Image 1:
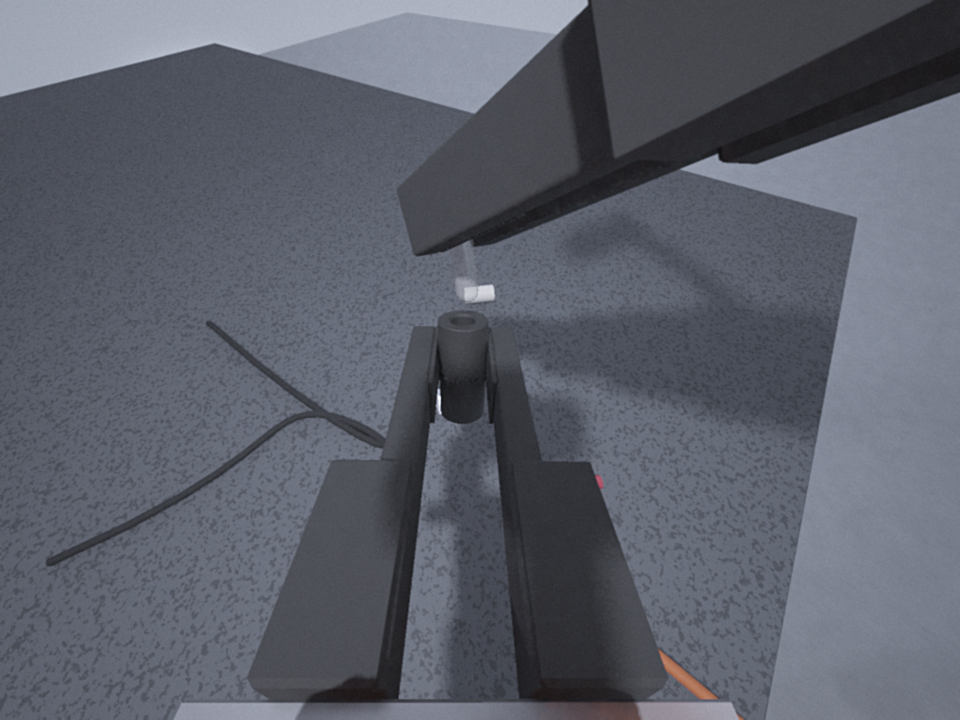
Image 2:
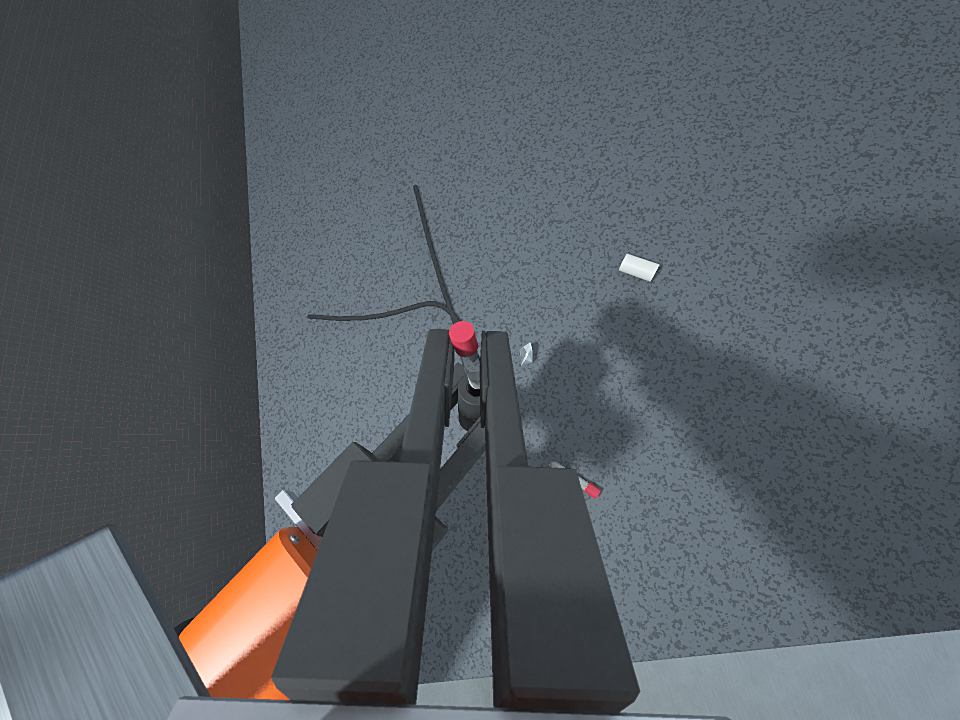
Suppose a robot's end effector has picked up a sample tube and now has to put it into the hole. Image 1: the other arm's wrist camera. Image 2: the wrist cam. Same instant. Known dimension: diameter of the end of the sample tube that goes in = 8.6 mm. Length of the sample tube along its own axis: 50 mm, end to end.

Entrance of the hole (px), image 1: (463, 319)
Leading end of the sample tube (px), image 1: (468, 300)
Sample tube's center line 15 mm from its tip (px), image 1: (463, 263)
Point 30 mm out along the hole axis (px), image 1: (463, 242)
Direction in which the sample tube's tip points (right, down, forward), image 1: [0.12, 0.78, 0.61]
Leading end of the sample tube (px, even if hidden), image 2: (478, 384)
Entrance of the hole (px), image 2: (476, 387)
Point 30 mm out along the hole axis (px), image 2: (479, 359)
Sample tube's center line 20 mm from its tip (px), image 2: (472, 366)
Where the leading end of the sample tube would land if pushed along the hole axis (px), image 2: (478, 391)
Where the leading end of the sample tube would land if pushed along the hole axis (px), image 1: (468, 320)

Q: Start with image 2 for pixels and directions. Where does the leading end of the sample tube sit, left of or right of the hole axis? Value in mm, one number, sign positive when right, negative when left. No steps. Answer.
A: 0.9

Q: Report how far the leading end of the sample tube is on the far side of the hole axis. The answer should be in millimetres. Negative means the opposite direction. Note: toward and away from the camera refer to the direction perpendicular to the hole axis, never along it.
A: -2.2

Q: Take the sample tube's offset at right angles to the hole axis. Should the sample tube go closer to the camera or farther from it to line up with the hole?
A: Farther

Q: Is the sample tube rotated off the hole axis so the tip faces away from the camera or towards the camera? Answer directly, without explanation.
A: Away

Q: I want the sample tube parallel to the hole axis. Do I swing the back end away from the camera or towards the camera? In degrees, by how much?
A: 2° away

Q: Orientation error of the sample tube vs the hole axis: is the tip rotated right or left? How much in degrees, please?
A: 11° right

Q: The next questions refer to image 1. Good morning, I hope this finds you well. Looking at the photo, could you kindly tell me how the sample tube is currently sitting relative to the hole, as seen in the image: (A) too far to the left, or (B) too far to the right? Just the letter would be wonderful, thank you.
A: B

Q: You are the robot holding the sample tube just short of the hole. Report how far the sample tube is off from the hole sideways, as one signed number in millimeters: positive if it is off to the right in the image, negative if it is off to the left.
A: +2.0 mm
